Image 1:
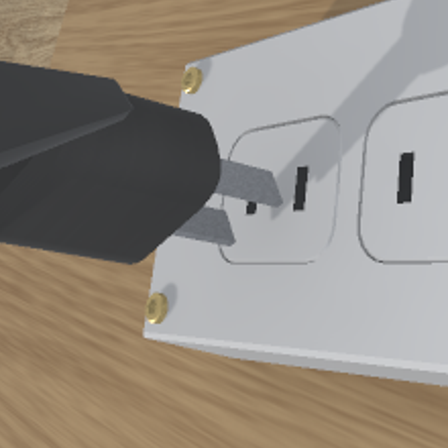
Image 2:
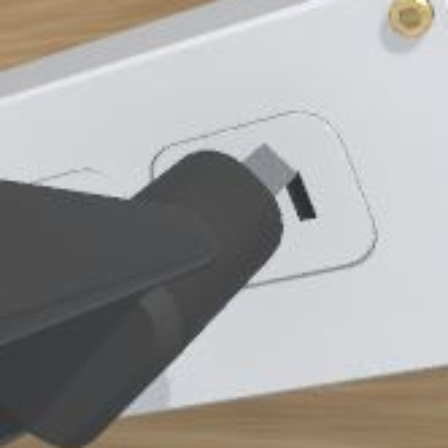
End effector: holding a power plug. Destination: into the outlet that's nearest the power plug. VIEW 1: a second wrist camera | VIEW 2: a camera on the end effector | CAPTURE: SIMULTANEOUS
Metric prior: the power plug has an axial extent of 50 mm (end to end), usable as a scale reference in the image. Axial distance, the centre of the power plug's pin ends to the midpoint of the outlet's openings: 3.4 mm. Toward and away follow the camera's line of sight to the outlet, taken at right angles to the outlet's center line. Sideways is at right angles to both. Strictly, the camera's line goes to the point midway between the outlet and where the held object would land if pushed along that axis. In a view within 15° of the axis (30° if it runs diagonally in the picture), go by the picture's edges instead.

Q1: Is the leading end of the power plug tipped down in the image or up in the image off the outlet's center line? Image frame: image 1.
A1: Up
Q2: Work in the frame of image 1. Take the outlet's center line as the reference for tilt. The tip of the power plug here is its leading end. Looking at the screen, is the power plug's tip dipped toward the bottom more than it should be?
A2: No
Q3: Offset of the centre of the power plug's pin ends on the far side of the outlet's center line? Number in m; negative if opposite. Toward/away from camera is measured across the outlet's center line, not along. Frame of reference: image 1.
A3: 0.0005
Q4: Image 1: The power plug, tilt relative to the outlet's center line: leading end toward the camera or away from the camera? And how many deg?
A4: Away, 6 degrees
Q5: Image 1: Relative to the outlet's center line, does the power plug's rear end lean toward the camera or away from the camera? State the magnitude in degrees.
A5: Toward, 6 degrees
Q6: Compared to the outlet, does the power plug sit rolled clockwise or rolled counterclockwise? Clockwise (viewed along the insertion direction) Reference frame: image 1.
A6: Counterclockwise
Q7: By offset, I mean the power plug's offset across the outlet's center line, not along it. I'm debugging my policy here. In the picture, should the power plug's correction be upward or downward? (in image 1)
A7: Upward
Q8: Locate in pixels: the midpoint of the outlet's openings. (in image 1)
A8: [276, 191]
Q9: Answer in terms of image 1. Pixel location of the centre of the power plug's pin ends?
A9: [252, 209]
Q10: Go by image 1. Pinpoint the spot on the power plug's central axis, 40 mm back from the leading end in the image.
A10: [57, 166]
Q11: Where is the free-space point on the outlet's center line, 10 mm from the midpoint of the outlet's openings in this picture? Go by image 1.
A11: [230, 176]
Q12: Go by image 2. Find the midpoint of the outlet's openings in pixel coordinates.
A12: [259, 205]
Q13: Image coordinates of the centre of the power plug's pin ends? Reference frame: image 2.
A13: [252, 188]
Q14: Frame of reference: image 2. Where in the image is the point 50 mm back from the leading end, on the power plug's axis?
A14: [68, 356]
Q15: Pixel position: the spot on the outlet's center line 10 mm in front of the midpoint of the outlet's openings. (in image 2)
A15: [238, 236]
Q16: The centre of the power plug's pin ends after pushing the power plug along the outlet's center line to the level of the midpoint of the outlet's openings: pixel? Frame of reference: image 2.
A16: [259, 178]
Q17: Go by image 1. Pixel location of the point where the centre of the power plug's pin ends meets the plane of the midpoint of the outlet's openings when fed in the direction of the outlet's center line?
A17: [267, 214]
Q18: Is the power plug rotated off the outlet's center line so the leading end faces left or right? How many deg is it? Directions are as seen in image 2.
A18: Right, 7 degrees
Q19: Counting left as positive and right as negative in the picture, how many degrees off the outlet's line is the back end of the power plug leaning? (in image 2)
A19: 7°
